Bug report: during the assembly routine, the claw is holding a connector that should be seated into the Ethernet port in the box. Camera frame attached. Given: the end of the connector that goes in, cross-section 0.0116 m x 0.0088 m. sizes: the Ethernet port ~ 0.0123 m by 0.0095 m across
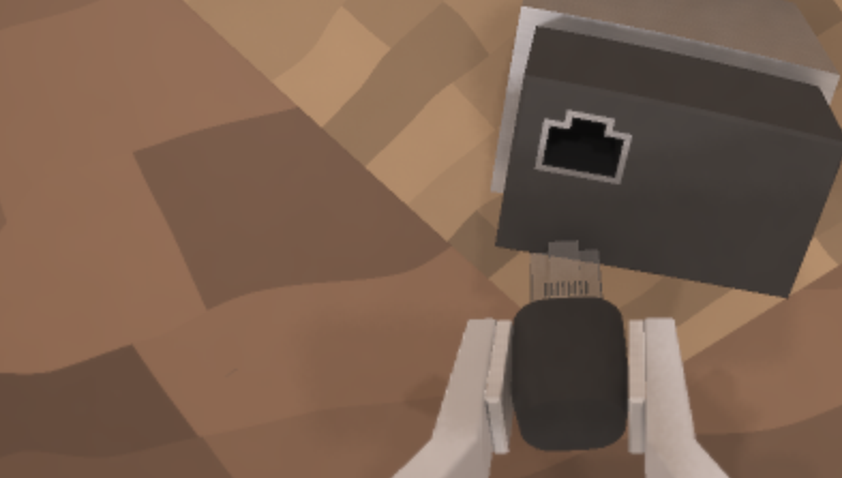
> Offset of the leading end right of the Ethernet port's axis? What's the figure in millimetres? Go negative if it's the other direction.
-1.6
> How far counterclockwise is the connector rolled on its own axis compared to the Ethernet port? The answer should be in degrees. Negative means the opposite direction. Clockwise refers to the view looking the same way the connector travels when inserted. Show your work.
Across its leading end, its midline runs from [531, 267] to [598, 263]
Matched to the Ethernet port, that would run from [531, 261] to [598, 269]
So it's rolled about 13° counterclockwise
So: 13
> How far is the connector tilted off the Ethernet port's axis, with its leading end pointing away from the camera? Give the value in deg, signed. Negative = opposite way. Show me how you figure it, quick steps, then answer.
If it were straight, the connector would be seen about 34° from end-on
It's seen about 40° from end-on
Its back end leans 40 - 34 = 6° away from the camera, so its leading end points towards the camera
So: -6
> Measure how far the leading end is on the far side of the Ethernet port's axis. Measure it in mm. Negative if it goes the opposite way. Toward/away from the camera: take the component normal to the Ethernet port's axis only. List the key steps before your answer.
Leading end at [564, 265], Ethernet port at [582, 151]
Gap along the axis ≈ 3.7 mm
Pushed straight in, it lands at [565, 253]
Its miss has a component of 102.9 px away from the camera
Scale that way ≈ 5.13 px/mm
Offset = 102.9 / 5.13 = 20.1 mm
So: 20.1
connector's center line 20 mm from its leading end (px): [568, 347]
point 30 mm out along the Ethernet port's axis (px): [576, 251]
